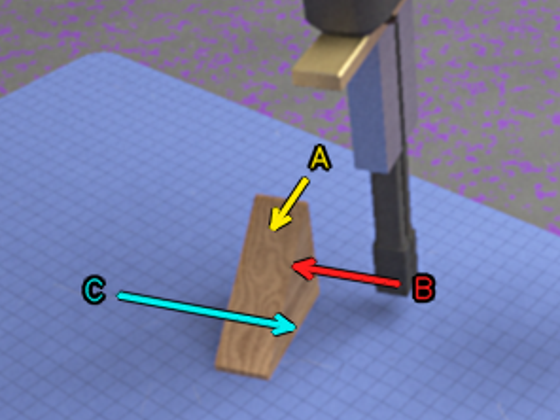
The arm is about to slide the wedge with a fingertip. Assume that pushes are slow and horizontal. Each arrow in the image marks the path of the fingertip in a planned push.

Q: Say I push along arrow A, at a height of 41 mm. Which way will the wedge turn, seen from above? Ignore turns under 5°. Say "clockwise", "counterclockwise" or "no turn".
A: no turn
